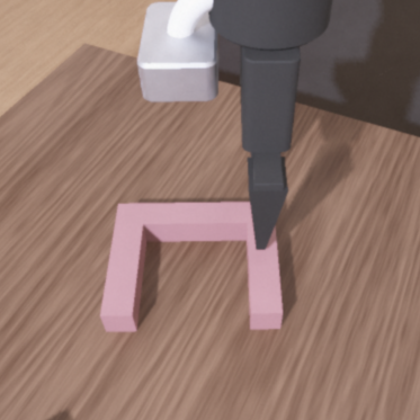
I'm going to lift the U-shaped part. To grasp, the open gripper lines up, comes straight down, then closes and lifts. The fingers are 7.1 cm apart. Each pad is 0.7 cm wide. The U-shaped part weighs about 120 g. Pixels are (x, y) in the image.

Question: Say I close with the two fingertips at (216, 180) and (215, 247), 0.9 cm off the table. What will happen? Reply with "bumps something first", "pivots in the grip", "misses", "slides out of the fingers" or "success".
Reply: success
